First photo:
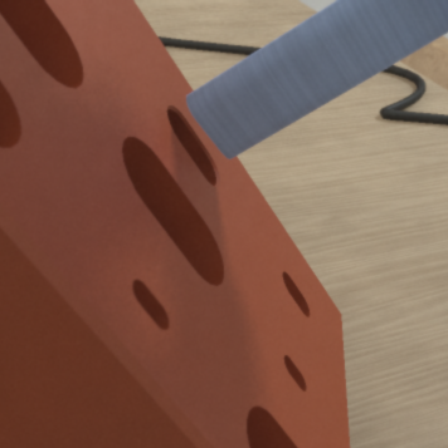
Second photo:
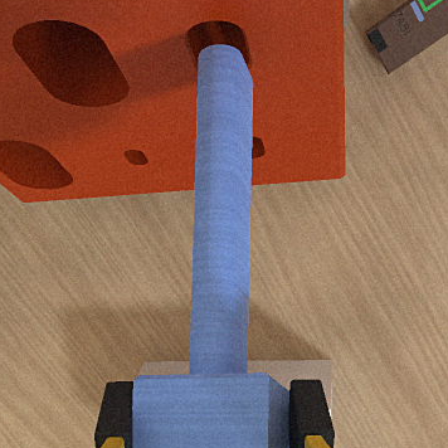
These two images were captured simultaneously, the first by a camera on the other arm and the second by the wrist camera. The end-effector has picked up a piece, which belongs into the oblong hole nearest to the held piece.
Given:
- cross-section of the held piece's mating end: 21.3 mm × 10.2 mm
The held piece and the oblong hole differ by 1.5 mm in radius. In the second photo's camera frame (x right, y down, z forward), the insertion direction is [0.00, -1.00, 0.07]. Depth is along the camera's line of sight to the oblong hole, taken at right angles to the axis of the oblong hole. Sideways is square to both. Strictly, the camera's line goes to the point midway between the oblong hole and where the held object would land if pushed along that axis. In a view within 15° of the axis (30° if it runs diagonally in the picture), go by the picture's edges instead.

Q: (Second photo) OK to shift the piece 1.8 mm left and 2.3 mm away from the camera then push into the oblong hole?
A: No. Tilt the piece's rear end 2° away from the camera, pivoting on its leading end. Turn it 6° clockwise, as seen from its rear end. Then make that move, and slide it straight in.

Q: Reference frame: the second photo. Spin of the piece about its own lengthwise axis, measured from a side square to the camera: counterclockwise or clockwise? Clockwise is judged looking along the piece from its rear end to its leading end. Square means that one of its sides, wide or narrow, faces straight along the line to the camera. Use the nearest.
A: Counterclockwise

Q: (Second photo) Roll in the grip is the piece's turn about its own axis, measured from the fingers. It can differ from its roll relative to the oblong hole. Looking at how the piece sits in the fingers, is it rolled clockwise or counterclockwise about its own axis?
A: Counterclockwise
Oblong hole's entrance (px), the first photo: (194, 146)
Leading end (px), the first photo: (209, 127)
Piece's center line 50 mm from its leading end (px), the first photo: (372, 28)
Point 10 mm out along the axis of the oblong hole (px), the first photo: (225, 129)
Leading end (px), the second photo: (226, 70)
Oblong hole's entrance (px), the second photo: (219, 51)
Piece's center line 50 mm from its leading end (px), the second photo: (221, 273)
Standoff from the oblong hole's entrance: 6.0 mm
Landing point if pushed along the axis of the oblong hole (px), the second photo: (226, 46)
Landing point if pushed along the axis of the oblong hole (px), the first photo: (191, 137)

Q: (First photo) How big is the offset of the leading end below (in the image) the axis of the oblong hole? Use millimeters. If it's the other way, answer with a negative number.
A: -2.5

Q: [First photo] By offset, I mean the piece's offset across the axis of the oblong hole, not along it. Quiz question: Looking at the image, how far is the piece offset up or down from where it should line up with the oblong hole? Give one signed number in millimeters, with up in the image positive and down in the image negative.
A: +2.5 mm
